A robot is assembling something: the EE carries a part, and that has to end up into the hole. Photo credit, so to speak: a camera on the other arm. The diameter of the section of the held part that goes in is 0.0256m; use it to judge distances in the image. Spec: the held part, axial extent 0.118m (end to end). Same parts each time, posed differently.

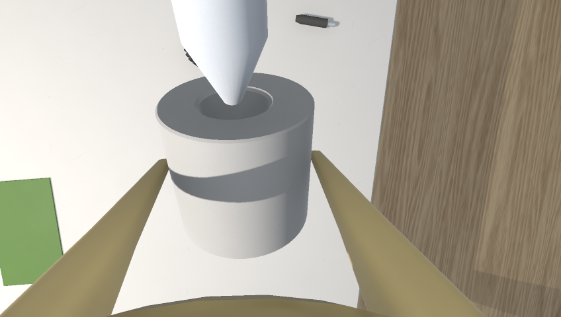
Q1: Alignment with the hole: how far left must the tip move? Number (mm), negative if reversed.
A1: -0.5

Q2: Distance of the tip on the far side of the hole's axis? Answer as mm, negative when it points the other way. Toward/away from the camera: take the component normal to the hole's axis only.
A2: -8.3

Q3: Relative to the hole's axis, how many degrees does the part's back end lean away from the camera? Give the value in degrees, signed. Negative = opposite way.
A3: -11

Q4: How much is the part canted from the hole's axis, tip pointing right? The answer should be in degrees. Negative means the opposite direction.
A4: +2

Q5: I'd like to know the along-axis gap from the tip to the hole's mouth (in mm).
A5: 4.5 mm

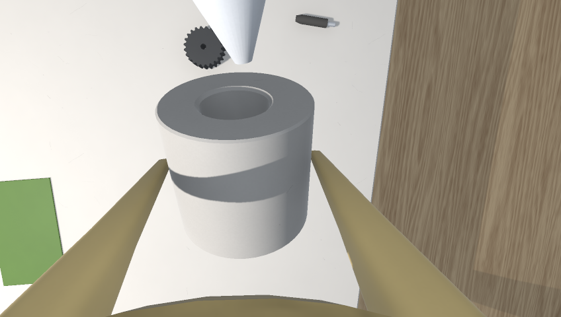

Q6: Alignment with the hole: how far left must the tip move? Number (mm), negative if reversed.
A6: +4.5

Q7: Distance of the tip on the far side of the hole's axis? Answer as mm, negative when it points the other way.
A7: +4.0

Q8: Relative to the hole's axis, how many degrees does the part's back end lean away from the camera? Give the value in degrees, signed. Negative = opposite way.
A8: +3

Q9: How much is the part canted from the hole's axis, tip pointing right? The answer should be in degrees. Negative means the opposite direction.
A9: +7

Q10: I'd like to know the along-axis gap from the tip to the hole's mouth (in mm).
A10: 13.6 mm

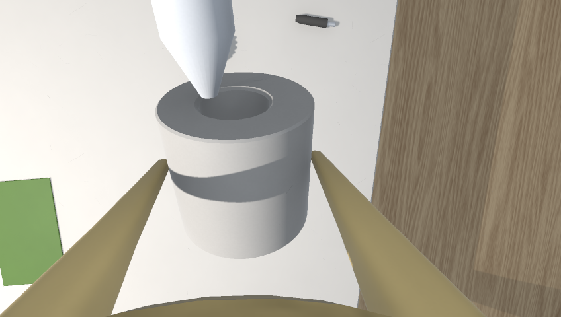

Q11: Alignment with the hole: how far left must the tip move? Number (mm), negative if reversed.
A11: -9.1

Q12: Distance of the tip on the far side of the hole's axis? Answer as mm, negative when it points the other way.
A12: +6.4

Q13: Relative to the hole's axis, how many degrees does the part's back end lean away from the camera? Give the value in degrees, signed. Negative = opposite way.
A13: +2

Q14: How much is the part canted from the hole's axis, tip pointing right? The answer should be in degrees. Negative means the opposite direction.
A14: +2

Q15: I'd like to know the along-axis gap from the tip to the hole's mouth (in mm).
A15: 0.3 mm

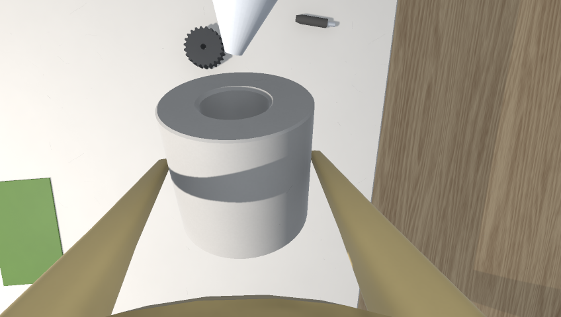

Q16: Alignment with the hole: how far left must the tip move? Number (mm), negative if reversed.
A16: +1.3

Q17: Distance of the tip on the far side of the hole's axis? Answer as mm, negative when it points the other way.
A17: +6.2

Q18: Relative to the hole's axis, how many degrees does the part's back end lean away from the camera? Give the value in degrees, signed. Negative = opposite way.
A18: +6

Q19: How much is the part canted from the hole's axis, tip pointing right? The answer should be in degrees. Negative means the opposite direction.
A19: -14

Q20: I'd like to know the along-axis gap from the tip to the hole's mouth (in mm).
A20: 16.1 mm

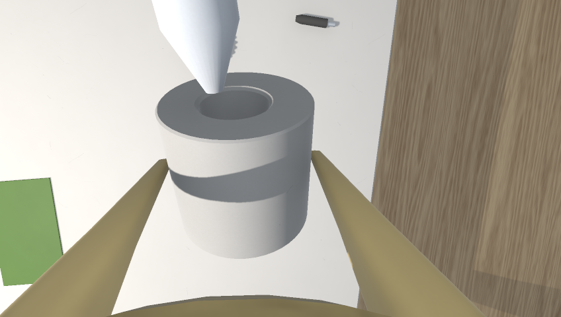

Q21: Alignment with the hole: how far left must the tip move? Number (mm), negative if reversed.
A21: -6.8

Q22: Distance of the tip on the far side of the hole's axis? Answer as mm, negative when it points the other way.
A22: -0.6

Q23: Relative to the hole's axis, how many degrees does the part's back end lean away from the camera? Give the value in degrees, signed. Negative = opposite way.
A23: +3

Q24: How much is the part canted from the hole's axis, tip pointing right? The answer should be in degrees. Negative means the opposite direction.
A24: +5

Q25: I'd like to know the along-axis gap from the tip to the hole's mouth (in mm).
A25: 5.1 mm

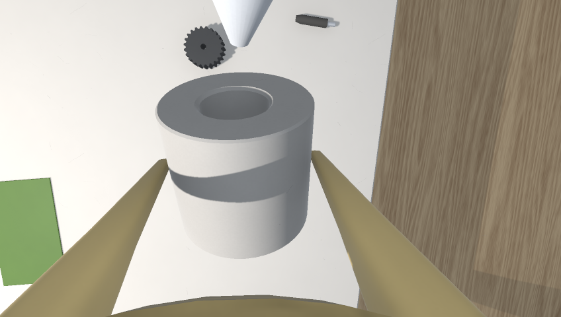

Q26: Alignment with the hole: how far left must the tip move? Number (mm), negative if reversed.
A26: +3.5

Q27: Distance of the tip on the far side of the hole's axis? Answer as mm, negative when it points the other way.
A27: +1.2

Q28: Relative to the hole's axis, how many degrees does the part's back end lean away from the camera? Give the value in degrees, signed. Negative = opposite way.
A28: -12

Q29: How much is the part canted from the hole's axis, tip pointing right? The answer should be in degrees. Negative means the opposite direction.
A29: -6

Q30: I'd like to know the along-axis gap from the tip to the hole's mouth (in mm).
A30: 21.2 mm

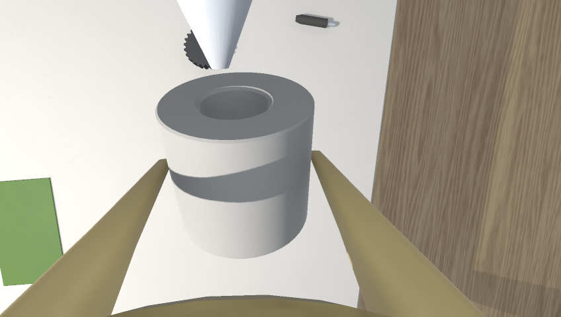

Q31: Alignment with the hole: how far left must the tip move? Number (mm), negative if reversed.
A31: -3.9

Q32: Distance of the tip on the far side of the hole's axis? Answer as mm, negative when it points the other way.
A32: +3.7

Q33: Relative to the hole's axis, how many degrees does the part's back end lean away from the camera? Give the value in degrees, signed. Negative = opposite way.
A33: +10

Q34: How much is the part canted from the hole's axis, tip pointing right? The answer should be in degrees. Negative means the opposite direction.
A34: -2

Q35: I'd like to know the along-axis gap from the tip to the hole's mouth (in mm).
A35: 11.8 mm

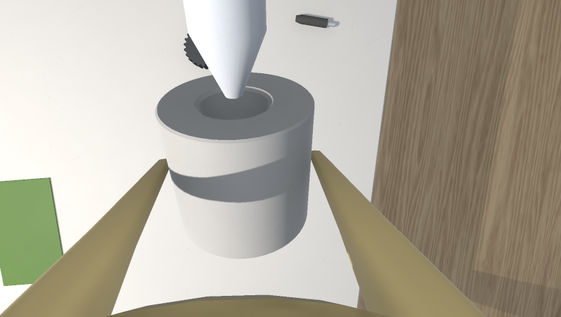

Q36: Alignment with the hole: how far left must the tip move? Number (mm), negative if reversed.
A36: 0.0

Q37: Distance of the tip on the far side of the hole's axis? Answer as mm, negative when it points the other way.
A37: 0.0

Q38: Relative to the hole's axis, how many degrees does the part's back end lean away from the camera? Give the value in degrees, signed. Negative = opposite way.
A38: 0

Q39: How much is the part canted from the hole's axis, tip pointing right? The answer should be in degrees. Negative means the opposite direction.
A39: 0

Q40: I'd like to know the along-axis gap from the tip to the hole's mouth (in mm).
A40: 2.4 mm
